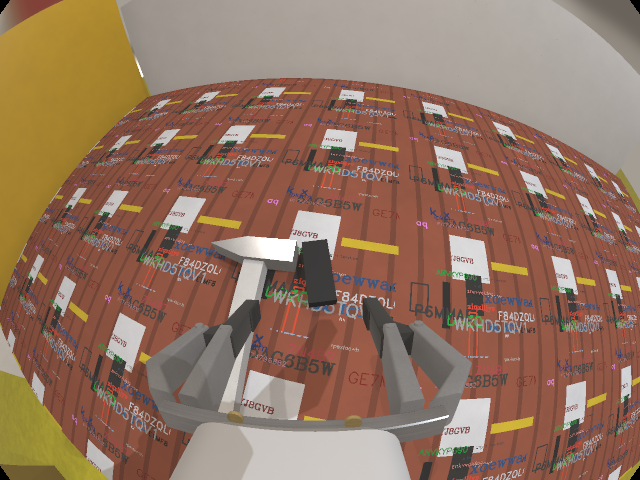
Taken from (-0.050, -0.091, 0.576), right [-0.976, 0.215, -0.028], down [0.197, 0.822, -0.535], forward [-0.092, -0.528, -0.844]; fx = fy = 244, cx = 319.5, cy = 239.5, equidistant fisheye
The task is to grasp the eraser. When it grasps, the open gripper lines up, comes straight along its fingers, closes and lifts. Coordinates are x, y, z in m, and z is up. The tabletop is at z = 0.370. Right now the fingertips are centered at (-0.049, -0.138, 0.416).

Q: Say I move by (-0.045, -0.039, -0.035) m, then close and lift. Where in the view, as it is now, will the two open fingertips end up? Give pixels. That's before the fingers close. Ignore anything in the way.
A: (314, 269) and (391, 266)

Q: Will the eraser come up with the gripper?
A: No

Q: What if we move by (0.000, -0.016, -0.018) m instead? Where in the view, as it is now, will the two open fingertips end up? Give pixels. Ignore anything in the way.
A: (263, 296) and (353, 295)

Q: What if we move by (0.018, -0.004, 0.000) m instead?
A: (235, 307) and (335, 308)

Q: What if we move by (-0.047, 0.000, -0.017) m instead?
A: (326, 303) and (415, 297)

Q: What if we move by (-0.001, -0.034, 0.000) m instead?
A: (257, 265) and (350, 263)

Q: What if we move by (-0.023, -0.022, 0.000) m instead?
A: (287, 274) and (383, 271)
